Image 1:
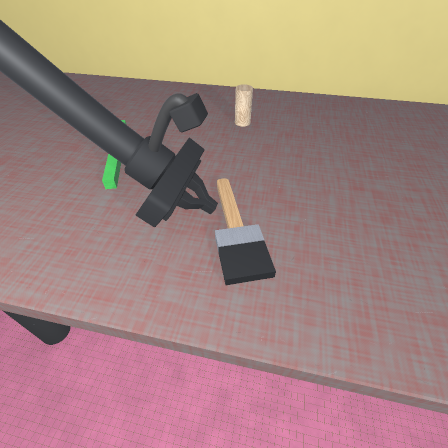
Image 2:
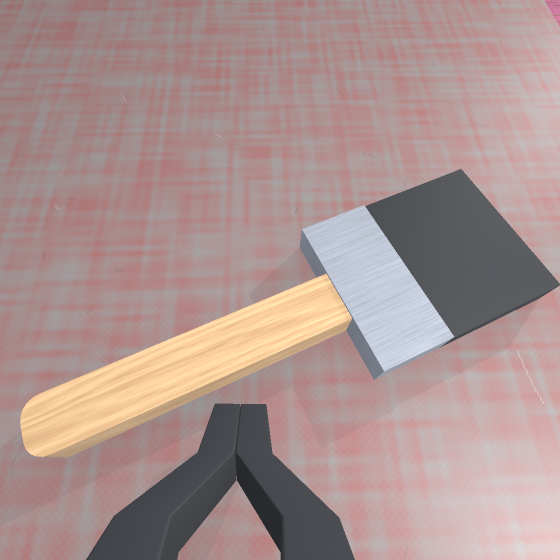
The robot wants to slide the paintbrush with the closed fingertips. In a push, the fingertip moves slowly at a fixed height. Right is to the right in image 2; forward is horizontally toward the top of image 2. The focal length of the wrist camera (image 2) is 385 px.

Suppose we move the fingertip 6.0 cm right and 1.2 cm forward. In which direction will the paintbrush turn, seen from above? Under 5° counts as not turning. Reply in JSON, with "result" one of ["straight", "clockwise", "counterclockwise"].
{"result": "straight"}
